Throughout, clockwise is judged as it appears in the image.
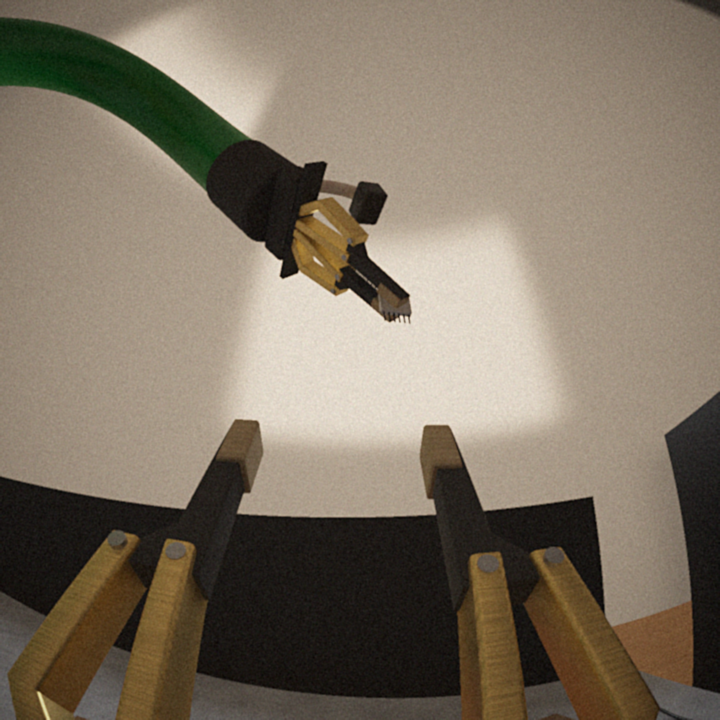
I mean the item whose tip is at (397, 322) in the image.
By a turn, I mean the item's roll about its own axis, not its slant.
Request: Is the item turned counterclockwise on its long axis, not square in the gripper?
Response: yes
